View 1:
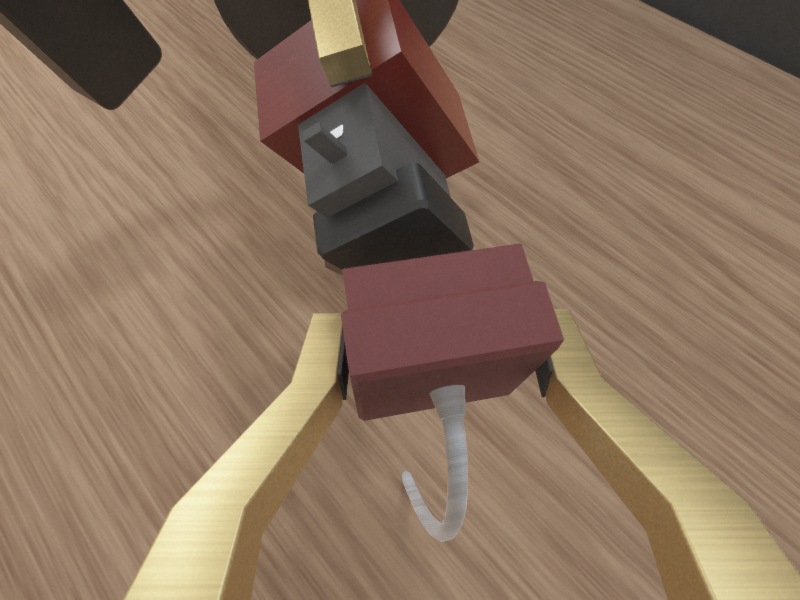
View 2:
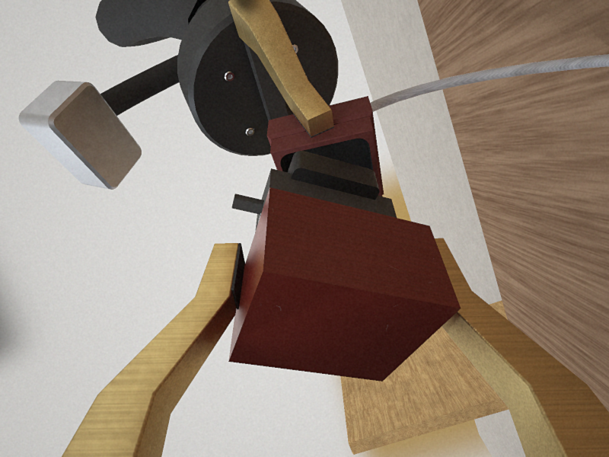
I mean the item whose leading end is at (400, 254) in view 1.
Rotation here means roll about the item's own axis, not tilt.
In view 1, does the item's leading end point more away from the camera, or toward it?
Toward
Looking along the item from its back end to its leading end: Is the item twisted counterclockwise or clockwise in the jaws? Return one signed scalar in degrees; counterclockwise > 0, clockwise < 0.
-19
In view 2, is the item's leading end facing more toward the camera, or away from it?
Away
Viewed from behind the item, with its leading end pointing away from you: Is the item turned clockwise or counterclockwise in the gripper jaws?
Clockwise
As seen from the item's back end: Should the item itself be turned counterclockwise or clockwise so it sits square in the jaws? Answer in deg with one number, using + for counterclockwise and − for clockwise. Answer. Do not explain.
19
